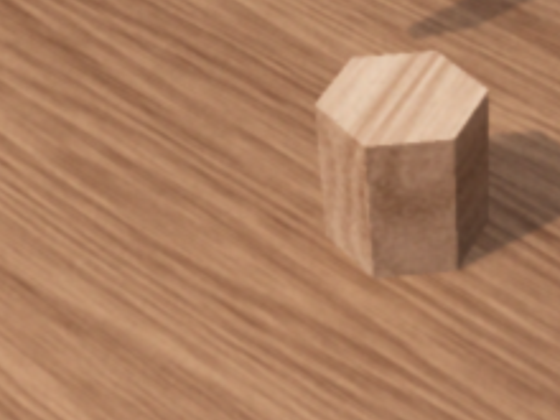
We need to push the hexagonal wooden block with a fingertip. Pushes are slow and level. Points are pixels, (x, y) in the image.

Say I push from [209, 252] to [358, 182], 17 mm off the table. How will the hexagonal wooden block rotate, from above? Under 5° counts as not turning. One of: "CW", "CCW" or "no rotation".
CW
